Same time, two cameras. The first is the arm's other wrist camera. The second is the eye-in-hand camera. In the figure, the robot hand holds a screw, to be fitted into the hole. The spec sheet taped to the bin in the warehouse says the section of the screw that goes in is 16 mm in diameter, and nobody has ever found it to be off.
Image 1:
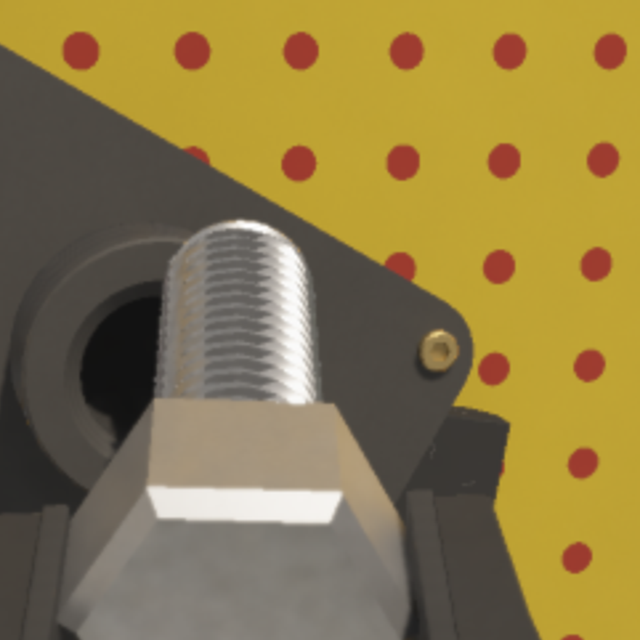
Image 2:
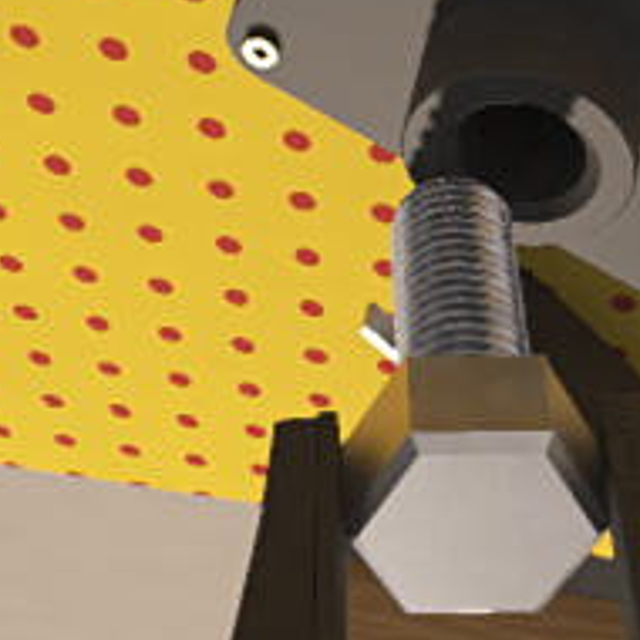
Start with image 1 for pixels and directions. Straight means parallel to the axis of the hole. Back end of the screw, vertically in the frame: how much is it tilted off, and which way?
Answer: 17°, down

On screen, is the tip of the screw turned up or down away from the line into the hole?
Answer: up

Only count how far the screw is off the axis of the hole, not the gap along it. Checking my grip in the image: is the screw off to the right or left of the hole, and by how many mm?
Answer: Right, 8 mm

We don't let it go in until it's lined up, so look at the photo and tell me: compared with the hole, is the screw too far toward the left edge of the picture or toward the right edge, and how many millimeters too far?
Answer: Toward the right edge, 8 mm

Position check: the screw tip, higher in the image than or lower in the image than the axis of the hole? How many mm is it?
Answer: higher, 10 mm

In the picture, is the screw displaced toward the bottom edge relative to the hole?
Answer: No

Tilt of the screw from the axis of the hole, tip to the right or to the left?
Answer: right

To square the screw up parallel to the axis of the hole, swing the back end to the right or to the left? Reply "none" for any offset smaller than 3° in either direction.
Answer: right
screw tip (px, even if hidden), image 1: [238, 285]
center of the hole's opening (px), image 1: [161, 377]
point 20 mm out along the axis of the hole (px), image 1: [196, 419]
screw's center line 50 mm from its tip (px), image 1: [238, 553]
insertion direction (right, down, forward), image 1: [-0.22, -0.29, 0.93]
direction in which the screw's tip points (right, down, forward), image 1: [0.00, -0.56, 0.83]
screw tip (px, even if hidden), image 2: [451, 226]
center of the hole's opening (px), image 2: [518, 164]
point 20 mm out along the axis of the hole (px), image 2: [493, 285]
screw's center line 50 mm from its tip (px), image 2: [472, 467]
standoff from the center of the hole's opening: 3 mm
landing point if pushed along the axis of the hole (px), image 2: [455, 211]
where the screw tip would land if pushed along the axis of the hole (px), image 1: [233, 282]

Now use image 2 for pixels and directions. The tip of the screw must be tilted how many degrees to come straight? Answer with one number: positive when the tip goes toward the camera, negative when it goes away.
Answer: +18°

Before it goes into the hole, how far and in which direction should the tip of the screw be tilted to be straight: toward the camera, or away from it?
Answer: 18° toward the camera
